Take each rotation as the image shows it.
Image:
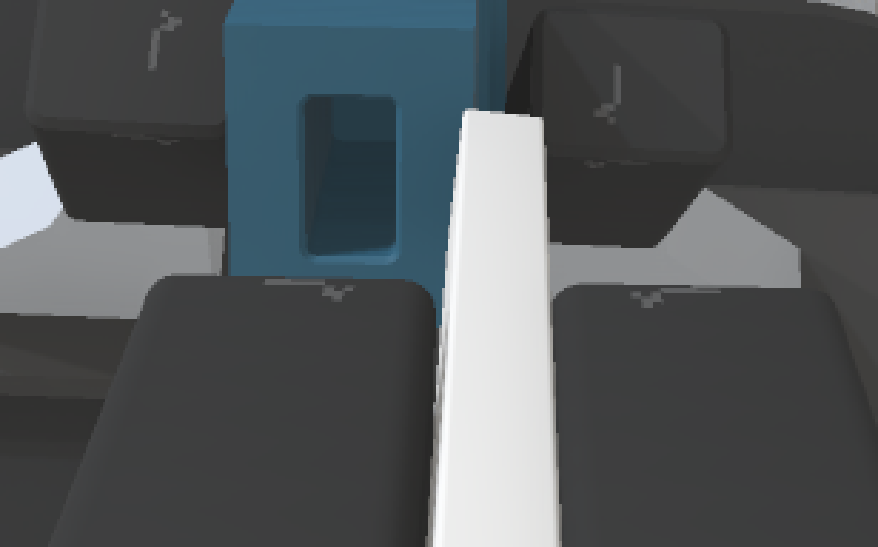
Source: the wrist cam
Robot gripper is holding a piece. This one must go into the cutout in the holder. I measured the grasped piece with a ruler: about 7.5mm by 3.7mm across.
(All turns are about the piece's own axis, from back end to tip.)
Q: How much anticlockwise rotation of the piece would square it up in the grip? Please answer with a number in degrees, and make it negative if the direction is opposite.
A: +5
